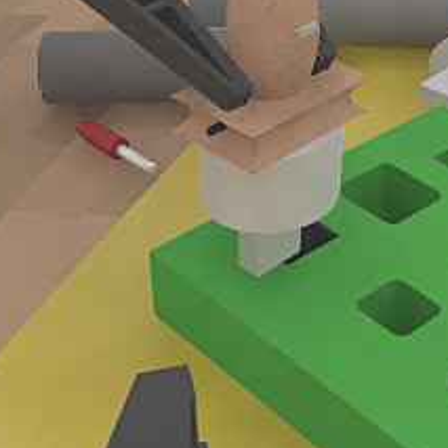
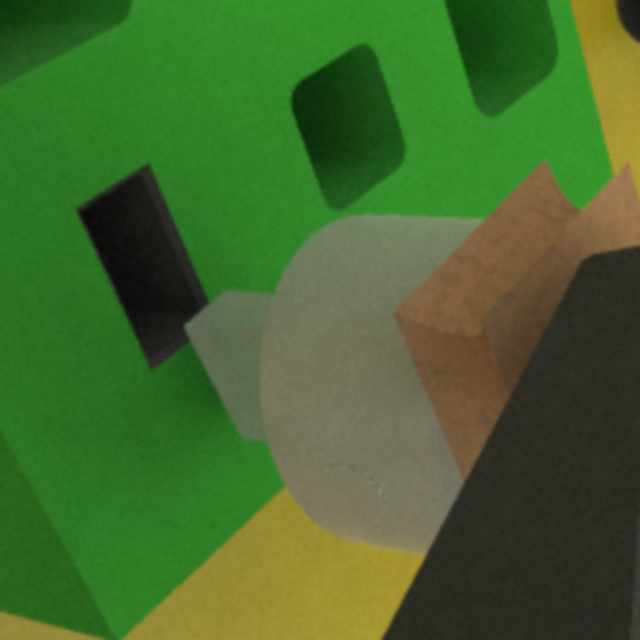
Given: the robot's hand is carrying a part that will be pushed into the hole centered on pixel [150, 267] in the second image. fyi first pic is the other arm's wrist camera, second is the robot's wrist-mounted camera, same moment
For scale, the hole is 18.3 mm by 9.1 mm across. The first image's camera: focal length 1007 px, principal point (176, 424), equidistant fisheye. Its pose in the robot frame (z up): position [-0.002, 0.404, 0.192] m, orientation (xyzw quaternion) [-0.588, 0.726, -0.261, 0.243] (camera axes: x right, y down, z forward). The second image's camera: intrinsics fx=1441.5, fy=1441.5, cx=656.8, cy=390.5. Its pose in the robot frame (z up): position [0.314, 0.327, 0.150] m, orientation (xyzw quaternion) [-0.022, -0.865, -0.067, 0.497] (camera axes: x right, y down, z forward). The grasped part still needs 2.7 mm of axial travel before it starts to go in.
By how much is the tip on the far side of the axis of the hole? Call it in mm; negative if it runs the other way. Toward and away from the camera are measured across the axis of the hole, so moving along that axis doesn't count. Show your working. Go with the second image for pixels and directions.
The second image: tip at (230, 364), hole at (150, 267)
The first image: tip at (269, 258), hole at (300, 240)
Let g be the gap along the axis, d the offset away from the second image's camera, and s the offset downward in the second image
s ≈ 9.9 mm
In the second image it looks 9.2 mm out along the axis: 0.65 g + 0.76 d - 0.03 s = 9.2
In the first image it looks -5.1 mm out along the axis: 0.79 g - 0.6 d - 0.11 s = -5.1
Solving: g = 2.7 mm, d = 10.2 mm
Answer: 10.2

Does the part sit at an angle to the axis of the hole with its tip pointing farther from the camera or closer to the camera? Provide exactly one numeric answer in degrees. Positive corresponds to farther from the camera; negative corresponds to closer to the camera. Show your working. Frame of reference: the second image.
If it were straight, the part would be seen about 44° from end-on
It's seen about 44° from end-on
Its back end leans 44 - 44 = 0°
Answer: 0

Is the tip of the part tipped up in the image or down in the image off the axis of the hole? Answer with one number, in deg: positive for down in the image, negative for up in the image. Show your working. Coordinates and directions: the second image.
Tip at (230, 364)
30 mm back along its center line: (437, 389)
If it were straight, that would be at (437, 389)
The difference has a component of 0.0 px up in the image
At about 9.62 px/mm, that's 0.0 / 9.62 = 0.0 mm
Its back end leans asin(0.0 / 30) = 0° that way
Answer: 0

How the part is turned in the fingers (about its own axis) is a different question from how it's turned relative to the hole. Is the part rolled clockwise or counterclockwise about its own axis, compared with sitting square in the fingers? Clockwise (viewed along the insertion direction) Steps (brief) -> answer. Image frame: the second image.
Across its tip, its midline runs from (202, 309) to (257, 416)
Square in the fingers, that would run from (205, 307) to (254, 419)
So it's rolled about 4° counterclockwise
Answer: counterclockwise

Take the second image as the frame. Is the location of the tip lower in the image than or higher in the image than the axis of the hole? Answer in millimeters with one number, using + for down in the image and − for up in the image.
9.9

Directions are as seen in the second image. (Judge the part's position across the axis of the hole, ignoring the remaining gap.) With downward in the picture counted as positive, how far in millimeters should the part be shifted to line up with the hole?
-9.9 mm
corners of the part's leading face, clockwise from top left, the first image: (240, 266), (280, 241), (298, 251), (258, 277)
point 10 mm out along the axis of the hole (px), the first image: (302, 211)
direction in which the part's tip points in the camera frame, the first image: [0.05, 0.67, 0.75]
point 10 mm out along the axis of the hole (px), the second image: (215, 272)
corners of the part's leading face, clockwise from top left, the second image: (183, 326), (221, 293), (274, 399), (239, 434)
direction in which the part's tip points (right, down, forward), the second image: [-0.86, -0.09, 0.50]
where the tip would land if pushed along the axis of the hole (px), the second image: (214, 362)
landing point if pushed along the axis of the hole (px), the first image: (269, 266)
